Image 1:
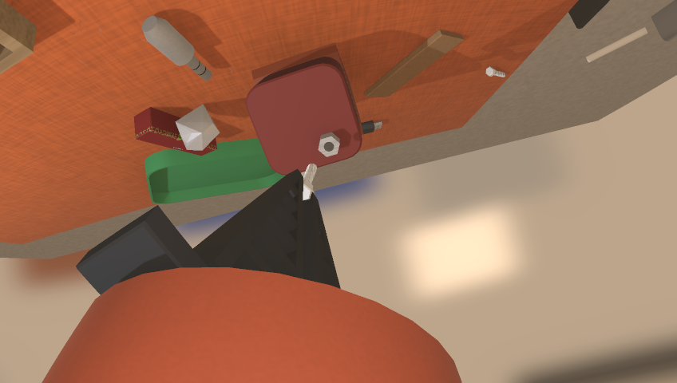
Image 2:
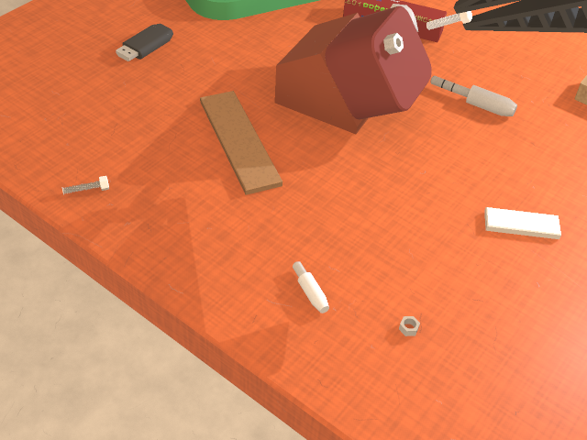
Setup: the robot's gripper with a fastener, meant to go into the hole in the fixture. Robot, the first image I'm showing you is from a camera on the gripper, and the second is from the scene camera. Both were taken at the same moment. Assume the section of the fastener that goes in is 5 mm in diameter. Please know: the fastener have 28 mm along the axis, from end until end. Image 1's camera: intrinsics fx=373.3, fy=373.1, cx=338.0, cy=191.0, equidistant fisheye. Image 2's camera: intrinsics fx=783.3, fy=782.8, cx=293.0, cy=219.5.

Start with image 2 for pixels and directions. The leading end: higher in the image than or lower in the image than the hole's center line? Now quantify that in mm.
higher, 5 mm

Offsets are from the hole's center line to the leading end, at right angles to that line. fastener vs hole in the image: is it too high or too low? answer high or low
high

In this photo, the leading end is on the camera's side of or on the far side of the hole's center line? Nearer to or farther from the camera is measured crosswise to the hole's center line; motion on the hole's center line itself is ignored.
far side

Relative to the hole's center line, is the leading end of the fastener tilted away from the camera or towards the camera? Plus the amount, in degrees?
towards, 6 degrees

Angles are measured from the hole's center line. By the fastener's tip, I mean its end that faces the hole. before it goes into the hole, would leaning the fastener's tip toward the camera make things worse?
yes
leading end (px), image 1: (312, 167)
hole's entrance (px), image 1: (328, 146)
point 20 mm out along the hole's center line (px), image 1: (328, 160)
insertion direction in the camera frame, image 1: [0.00, -0.44, 0.90]
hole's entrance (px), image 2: (398, 42)
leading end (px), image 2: (428, 26)
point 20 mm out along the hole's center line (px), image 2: (425, 35)
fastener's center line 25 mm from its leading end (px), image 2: (465, 15)
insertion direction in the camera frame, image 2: [-0.75, 0.07, 0.66]
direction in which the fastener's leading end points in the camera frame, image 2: [-0.81, 0.12, 0.58]
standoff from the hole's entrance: 18 mm
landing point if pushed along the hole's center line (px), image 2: (402, 32)
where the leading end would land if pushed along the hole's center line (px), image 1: (314, 154)
